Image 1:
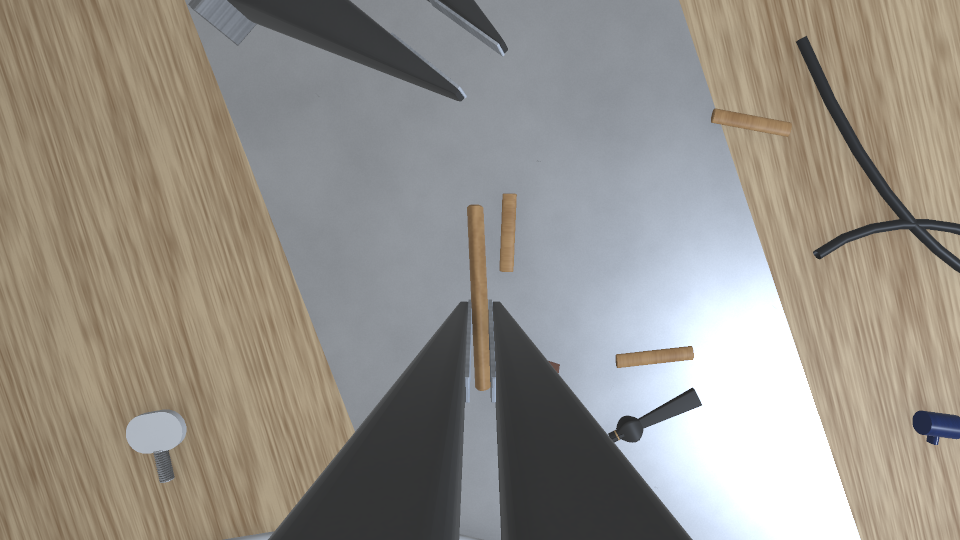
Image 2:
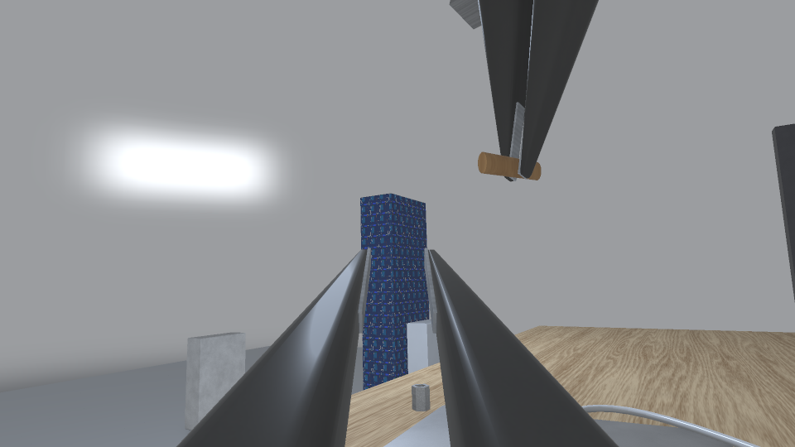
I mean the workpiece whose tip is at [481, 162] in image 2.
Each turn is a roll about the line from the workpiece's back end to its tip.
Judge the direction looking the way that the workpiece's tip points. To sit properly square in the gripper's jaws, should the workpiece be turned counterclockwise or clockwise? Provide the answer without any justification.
clockwise

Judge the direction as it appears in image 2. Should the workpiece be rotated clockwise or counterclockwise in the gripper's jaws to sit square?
counterclockwise
